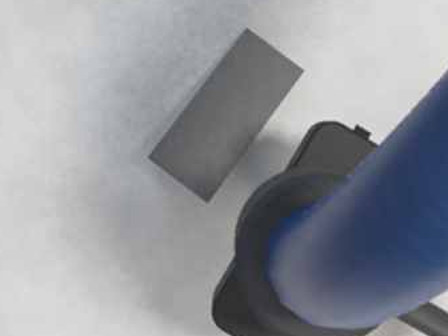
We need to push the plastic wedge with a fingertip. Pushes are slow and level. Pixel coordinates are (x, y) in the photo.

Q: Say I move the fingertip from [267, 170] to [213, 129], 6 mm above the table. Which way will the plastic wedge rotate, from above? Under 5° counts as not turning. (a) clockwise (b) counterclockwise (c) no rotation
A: c
